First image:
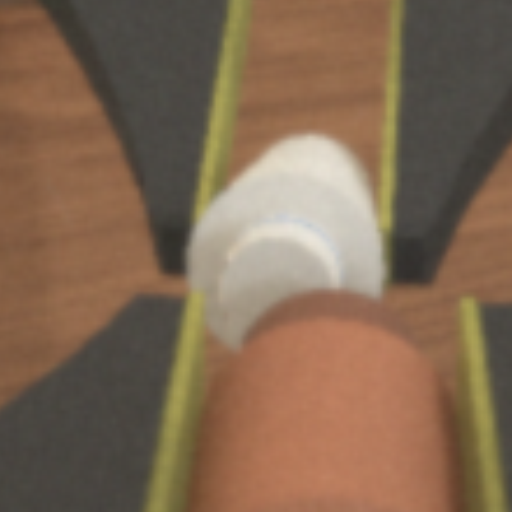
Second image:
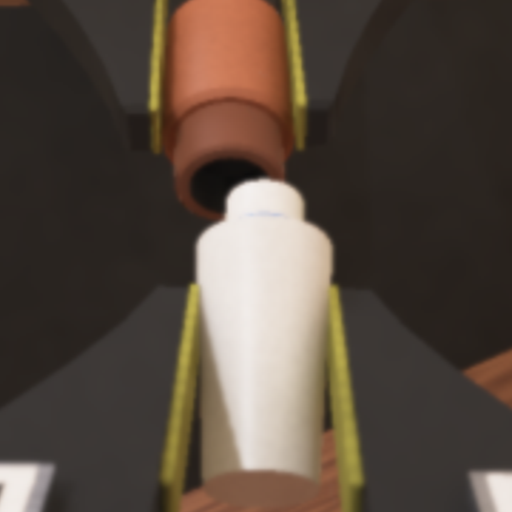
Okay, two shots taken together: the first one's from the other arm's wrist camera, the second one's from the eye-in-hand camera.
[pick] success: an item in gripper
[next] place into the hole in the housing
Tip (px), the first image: (277, 292)
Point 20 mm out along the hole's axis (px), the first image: (333, 230)
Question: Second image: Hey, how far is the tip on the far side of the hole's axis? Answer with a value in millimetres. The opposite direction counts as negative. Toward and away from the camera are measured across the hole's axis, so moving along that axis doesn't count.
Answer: -2.6
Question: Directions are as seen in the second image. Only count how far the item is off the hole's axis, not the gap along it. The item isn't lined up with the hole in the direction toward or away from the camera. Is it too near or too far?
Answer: Too near
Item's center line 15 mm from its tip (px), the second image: (263, 346)
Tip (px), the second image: (265, 201)
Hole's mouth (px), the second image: (229, 186)
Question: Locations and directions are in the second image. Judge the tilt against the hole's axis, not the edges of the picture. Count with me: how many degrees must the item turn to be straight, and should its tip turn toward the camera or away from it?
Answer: 11 degrees, away from the camera.
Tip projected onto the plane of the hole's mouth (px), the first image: (273, 328)
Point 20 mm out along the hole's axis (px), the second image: (234, 351)
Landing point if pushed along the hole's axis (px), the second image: (263, 166)
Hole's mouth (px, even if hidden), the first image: (330, 371)
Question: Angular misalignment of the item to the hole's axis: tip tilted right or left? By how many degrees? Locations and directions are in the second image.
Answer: 3° right
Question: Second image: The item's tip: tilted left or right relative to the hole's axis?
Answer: Right
